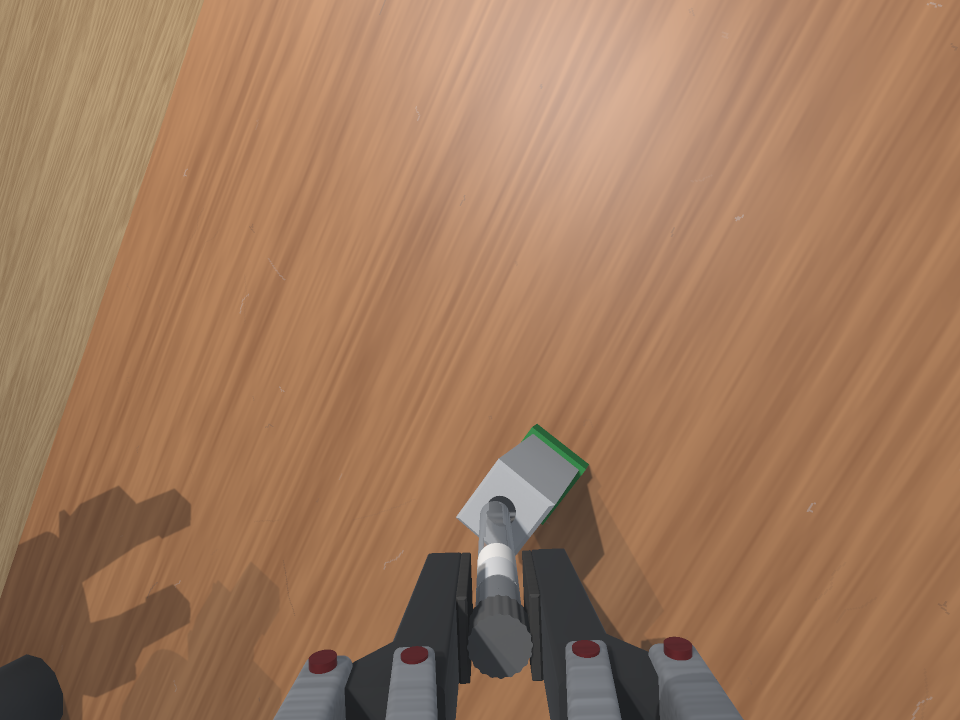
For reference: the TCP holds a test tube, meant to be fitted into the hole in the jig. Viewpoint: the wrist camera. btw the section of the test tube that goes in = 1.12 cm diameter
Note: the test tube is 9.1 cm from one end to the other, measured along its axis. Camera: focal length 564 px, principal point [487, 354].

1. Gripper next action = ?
Tilt the test tube's tail end 18 degrees left, pivoting on its tip. Move the test tube 1 mm right and 1 mm up in the image. Then push it straight in.
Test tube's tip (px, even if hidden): [494, 515]
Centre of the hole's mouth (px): [501, 511]
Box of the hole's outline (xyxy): [486, 495, 515, 526]
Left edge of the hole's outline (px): [486, 509]
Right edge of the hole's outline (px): [516, 512]
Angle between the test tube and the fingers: 0 degrees
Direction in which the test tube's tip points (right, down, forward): [0.00, -0.02, 1.00]
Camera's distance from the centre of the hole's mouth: 22.1 cm
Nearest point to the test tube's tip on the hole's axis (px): [498, 513]
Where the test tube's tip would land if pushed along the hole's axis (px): [497, 512]
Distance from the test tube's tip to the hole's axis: 2 mm
